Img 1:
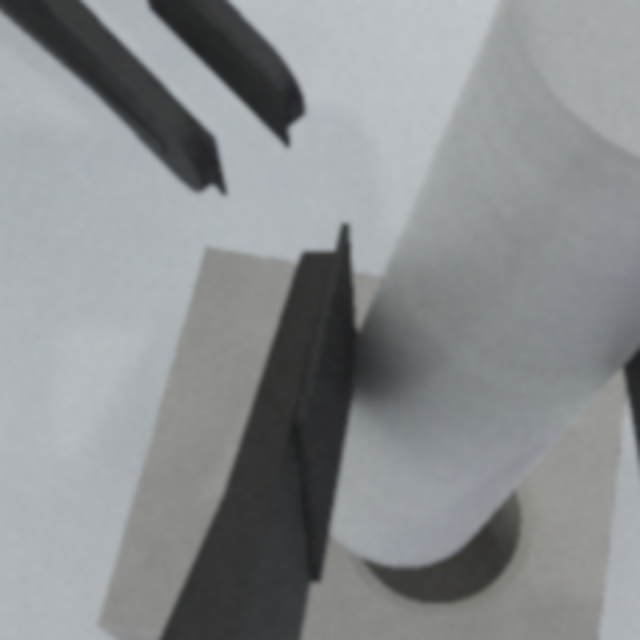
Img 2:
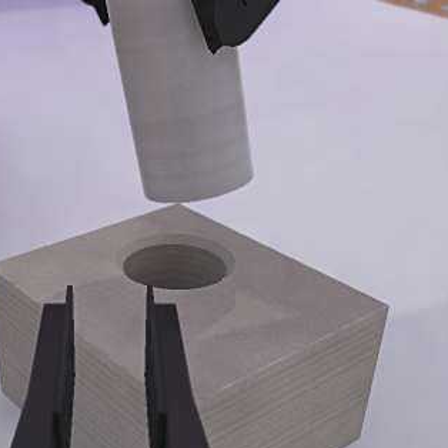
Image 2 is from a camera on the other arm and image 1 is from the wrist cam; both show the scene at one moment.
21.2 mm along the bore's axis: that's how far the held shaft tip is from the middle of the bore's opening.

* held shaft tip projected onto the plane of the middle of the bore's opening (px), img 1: (400, 515)
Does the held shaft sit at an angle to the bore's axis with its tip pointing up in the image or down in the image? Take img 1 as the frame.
down
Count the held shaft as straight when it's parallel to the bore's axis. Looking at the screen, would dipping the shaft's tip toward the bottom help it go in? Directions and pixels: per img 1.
No
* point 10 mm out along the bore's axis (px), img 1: (440, 497)
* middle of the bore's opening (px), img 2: (175, 260)
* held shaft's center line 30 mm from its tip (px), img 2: (175, 42)
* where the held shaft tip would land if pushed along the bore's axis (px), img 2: (193, 267)
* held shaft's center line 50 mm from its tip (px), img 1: (513, 294)
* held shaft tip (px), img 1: (400, 474)
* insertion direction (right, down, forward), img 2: [0.01, 0.83, 0.55]
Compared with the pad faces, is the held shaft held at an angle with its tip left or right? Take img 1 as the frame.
left
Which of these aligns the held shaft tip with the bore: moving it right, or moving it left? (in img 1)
right
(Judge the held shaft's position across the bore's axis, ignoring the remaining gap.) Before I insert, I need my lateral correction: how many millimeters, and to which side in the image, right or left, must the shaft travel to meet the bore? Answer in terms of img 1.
5.6 mm, right
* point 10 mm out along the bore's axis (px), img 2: (176, 222)
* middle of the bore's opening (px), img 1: (438, 515)
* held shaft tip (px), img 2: (198, 183)
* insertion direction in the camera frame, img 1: [-0.07, 0.41, 0.91]
